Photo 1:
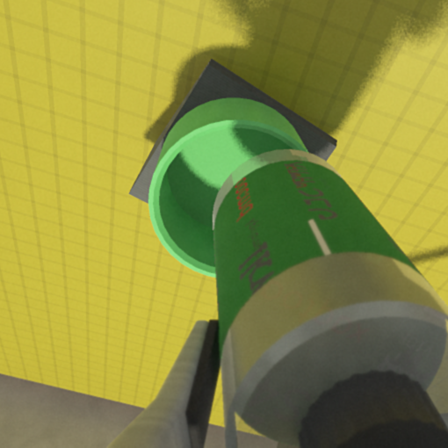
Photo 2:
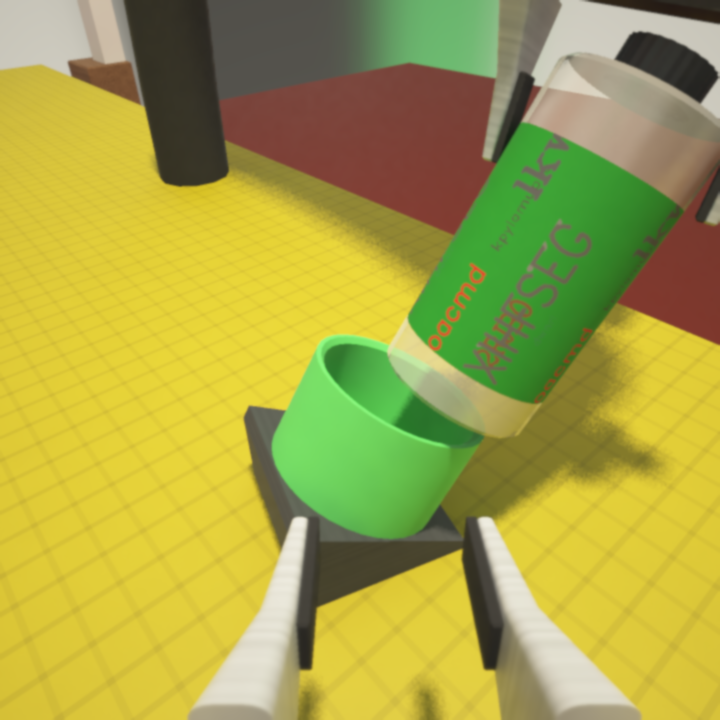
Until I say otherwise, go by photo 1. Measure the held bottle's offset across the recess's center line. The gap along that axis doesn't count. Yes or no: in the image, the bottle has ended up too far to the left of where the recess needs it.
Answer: No

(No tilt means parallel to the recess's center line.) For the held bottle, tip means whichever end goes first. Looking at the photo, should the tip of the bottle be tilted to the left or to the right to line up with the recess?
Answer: To the right.

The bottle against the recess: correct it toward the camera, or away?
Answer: toward the camera

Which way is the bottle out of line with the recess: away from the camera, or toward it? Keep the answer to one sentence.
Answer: It is out of line away from the camera.
